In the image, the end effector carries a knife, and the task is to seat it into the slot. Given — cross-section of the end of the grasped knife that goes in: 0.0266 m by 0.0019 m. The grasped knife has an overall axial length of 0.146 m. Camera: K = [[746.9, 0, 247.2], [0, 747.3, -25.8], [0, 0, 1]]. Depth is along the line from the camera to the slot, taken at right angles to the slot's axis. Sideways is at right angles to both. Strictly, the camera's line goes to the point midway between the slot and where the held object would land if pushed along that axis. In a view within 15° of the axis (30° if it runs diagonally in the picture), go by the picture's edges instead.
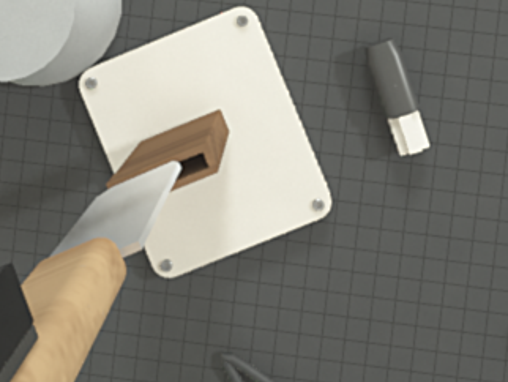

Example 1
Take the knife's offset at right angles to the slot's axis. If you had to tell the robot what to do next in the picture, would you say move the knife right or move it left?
I'd say move it right.
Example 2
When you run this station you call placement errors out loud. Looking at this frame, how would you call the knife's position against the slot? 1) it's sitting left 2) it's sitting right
1
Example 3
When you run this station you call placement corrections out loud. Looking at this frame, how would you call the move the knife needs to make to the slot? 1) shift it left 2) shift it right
2
